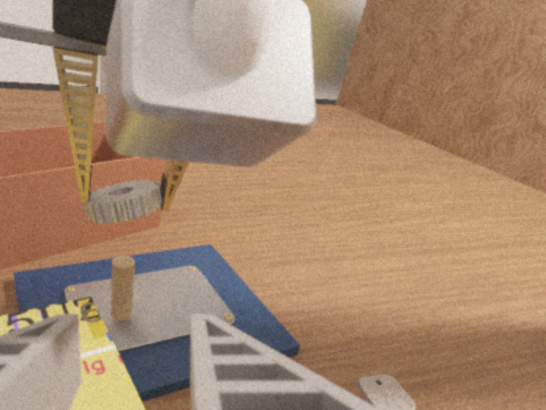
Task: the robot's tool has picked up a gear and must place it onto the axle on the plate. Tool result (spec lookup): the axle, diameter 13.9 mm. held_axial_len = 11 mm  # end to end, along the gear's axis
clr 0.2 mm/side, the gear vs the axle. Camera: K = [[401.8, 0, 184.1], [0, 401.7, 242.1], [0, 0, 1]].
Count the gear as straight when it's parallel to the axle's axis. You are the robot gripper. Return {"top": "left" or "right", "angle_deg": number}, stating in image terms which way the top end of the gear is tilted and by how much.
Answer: {"top": "left", "angle_deg": 15}

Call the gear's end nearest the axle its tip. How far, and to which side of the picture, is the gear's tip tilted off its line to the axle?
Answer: 15° to the right

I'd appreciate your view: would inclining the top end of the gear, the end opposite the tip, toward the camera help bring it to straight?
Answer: Yes
